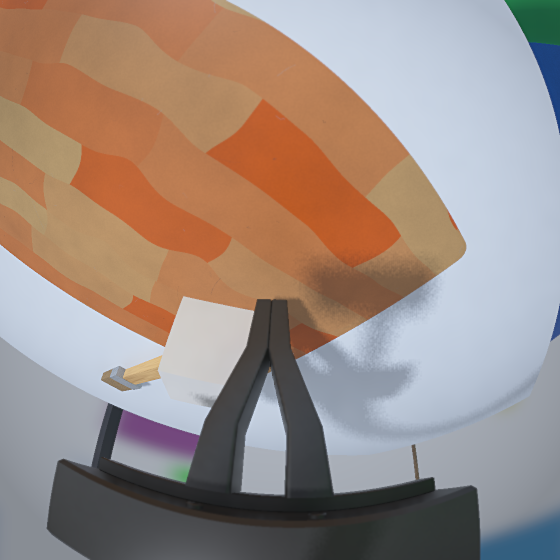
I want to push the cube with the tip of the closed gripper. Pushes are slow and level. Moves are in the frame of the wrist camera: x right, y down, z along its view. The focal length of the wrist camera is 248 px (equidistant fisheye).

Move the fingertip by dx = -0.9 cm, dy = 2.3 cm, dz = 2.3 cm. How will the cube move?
It slides, and turns clockwise by about 25° (seen from above).

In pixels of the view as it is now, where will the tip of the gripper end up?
(258, 345)

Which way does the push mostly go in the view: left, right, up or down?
down
